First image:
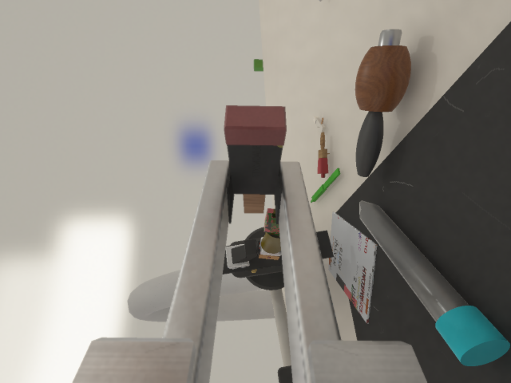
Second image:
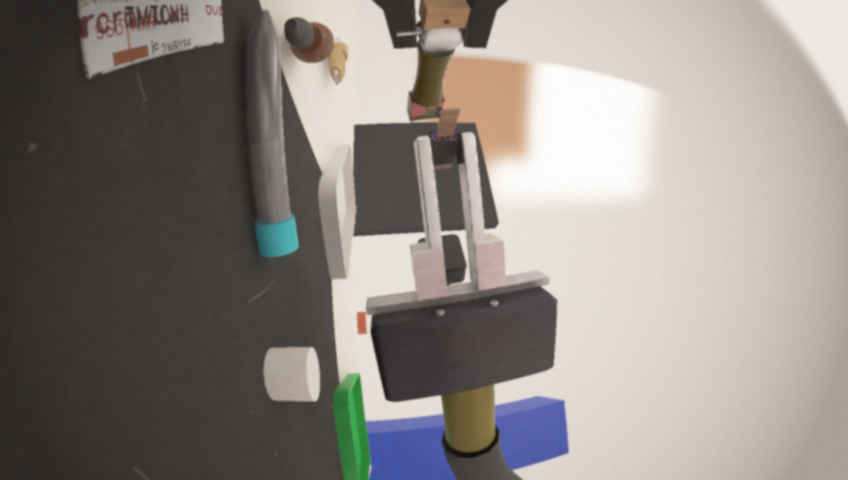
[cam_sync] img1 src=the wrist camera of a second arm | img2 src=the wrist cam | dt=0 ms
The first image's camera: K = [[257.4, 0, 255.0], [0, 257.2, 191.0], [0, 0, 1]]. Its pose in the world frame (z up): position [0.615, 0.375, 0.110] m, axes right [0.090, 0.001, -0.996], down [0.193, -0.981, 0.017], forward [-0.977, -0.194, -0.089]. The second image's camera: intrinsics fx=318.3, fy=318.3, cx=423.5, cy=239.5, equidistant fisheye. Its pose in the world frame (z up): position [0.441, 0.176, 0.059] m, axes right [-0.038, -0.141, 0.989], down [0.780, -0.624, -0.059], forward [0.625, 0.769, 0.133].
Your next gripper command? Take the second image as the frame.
Swing the held workpiece's rear end 2° left, pivoting on its leading end. Turn it 4° clockwise, as seen from its rear end. Shift the held workpiece 13.7 mm right and 6.4 mm away from the camera. Then push it straight on.
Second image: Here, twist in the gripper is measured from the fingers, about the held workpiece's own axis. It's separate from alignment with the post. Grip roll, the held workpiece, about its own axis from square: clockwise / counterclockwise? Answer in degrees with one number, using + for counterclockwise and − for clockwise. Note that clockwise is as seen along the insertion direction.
+13
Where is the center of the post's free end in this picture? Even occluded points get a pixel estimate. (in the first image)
[253, 212]
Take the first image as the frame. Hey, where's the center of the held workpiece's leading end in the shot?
[282, 216]
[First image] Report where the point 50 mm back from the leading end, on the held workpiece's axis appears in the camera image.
[271, 244]
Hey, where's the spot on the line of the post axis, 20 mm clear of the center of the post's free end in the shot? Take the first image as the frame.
[253, 225]
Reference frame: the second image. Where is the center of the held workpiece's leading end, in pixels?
[423, 113]
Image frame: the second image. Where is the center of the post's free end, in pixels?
[450, 109]
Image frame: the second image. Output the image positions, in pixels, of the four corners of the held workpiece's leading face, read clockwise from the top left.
[406, 109], [436, 105], [440, 117], [409, 122]
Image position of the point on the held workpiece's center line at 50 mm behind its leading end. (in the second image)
[436, 44]
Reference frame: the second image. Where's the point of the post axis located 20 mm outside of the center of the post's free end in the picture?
[456, 85]
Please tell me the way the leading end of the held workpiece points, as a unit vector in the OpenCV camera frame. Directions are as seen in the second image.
[-0.10, 0.21, 0.97]
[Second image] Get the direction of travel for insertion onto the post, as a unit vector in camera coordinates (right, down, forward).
[-0.06, 0.20, 0.98]
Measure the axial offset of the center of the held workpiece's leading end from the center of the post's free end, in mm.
0.5 mm
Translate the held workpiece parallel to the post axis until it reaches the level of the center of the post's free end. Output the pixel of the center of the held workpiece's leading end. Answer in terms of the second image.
[423, 114]
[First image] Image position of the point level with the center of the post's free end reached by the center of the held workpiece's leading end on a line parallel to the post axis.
[282, 216]
